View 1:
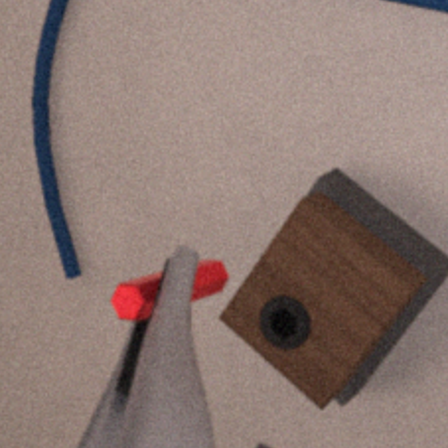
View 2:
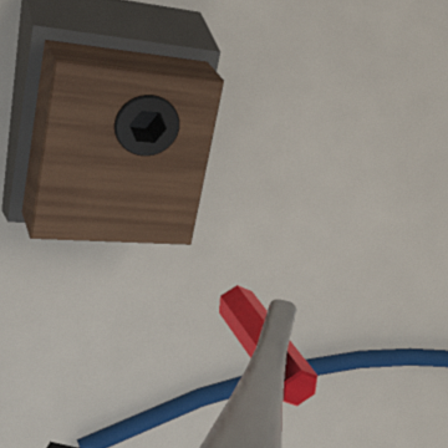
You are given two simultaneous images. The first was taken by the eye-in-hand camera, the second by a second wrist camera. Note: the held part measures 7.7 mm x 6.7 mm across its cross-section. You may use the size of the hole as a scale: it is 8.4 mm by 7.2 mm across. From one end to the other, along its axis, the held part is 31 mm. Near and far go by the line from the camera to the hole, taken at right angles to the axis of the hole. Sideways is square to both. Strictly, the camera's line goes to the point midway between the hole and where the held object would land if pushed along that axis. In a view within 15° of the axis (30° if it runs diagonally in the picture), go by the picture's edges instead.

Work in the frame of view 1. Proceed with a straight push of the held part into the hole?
Not yet. Tilt the held part's rear end 4 deg toward the bottom of the picture, pivoting on its tip. Twist it 23 deg anticlockwise, as seen from its rear end. Shift the held part 17 mm toward the bottom of the picture and 13 mm away from the viewer. Then guide it straight in.
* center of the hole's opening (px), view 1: [283, 323]
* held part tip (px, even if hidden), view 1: [215, 275]
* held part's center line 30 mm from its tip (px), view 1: [130, 301]
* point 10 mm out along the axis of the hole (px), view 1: [267, 333]
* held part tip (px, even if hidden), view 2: [234, 300]
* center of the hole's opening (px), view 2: [148, 127]
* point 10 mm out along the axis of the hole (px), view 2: [159, 143]
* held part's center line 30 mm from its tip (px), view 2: [297, 385]
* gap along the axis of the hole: 43 mm
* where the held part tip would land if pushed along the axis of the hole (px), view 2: [179, 208]
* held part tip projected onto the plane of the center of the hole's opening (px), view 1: [293, 240]
